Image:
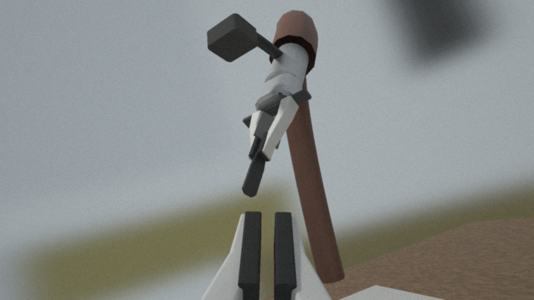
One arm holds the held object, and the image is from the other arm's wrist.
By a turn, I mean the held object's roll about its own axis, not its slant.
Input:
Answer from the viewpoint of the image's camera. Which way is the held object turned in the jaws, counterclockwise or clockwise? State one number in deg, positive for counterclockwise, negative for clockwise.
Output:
22
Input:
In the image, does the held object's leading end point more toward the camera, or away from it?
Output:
Toward
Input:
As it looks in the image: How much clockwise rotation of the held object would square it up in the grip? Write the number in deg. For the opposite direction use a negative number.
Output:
22
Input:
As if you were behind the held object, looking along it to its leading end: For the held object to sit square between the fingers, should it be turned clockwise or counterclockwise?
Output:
Counterclockwise
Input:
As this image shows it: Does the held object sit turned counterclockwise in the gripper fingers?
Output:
Yes
